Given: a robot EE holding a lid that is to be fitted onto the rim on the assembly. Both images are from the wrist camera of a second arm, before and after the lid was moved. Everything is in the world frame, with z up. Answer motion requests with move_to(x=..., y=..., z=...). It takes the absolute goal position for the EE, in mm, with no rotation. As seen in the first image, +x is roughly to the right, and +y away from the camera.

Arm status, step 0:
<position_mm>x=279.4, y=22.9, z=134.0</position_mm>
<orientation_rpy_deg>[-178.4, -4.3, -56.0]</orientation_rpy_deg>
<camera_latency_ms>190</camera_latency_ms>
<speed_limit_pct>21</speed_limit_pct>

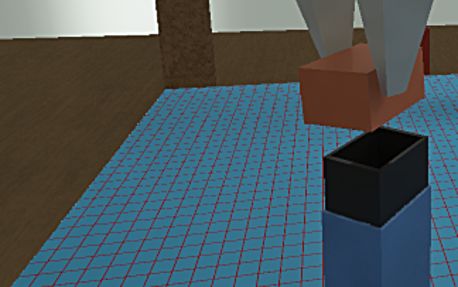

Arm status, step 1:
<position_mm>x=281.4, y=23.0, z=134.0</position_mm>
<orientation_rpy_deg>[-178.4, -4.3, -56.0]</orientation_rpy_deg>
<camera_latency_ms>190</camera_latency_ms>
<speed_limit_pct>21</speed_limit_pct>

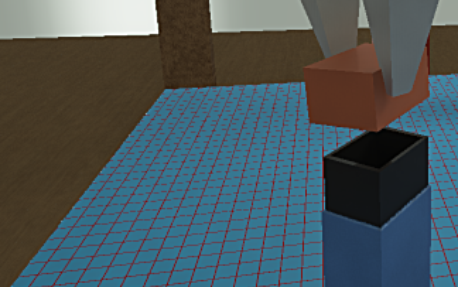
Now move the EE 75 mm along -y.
move_to(x=281.4, y=-52.0, z=134.0)
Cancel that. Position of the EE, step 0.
x=279.4, y=22.9, z=134.0
